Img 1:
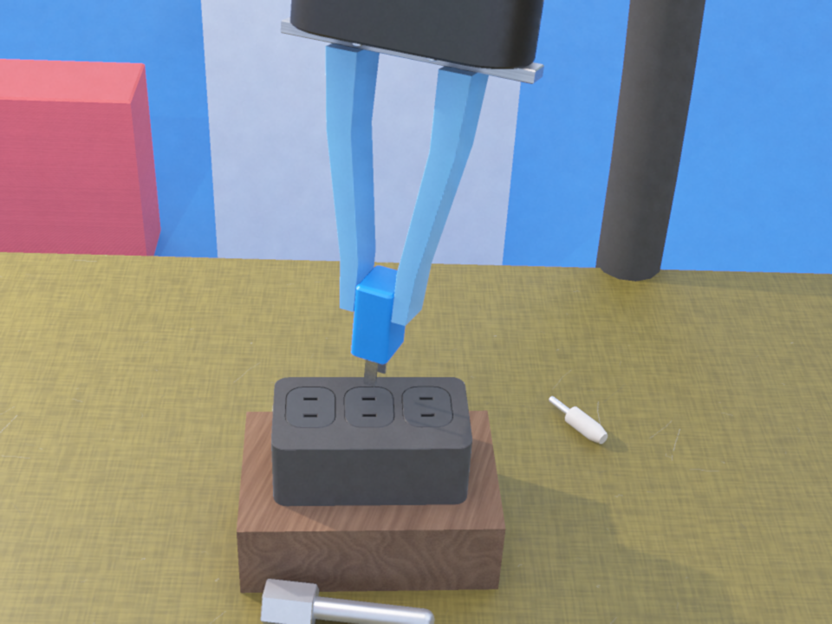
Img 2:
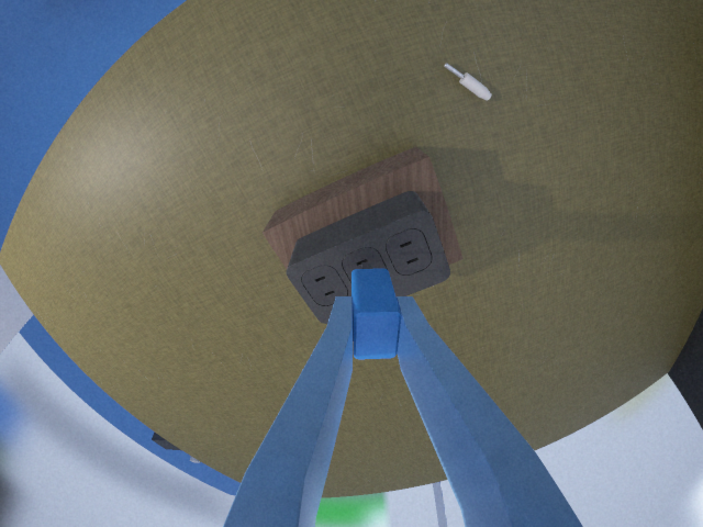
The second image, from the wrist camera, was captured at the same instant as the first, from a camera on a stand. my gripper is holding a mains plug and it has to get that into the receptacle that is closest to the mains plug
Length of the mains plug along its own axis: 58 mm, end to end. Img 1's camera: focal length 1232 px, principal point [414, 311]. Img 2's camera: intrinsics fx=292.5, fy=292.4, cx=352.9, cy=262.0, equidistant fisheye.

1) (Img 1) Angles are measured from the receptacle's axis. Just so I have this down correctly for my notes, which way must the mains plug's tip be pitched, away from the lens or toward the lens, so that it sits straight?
Away
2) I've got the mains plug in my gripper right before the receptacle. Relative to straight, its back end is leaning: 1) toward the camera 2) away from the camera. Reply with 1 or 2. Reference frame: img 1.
2
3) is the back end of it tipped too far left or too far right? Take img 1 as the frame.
right
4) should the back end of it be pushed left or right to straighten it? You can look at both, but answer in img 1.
left
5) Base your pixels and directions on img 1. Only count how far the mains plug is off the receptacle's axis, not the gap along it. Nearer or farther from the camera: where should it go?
nearer
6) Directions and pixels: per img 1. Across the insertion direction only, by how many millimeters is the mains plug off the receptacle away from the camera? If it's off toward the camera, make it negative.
+6.2 mm
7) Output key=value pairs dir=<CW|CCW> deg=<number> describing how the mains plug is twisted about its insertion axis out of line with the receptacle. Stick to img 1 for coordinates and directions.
dir=CW deg=25
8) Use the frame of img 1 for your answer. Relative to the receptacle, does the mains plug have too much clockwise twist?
Yes.
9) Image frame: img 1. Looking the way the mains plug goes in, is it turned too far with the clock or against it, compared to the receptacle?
With it
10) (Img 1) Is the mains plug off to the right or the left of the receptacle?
It's off to the right.
